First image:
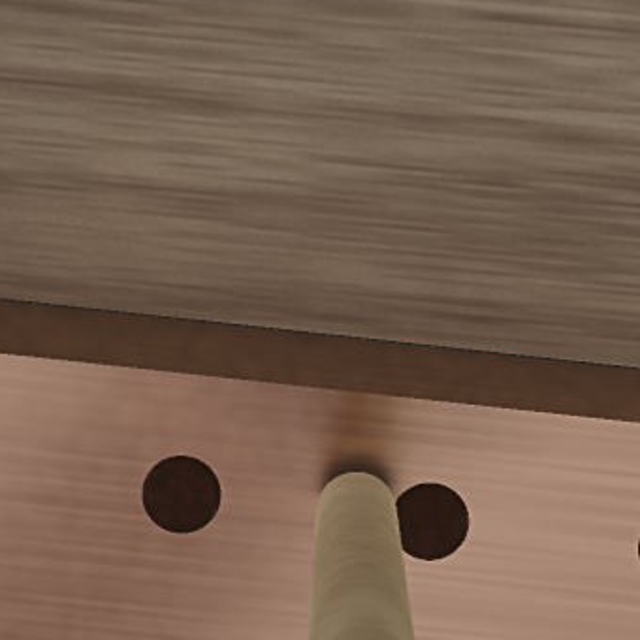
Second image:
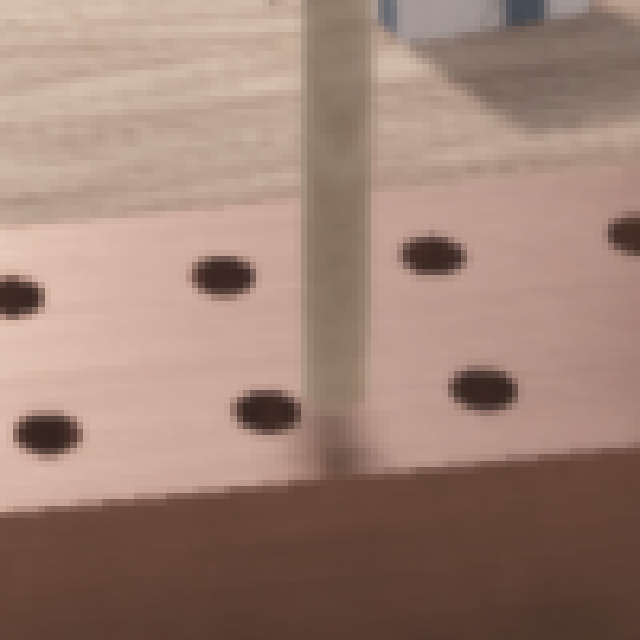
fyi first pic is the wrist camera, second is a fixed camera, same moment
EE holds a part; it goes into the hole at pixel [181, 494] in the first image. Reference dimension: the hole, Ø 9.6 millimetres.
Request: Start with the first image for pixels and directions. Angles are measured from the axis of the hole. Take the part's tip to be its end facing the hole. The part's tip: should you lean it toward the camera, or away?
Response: toward
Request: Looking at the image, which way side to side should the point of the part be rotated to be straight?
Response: Right
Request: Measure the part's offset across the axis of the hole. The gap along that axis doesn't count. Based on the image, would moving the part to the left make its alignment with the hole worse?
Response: No
